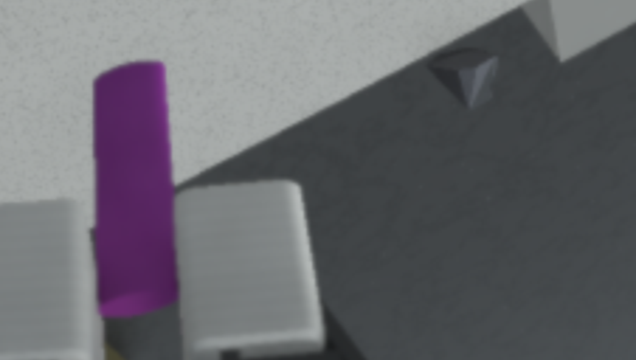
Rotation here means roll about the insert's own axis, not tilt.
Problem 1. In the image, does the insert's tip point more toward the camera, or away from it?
away

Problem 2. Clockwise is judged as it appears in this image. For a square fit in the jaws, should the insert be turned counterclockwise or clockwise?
clockwise
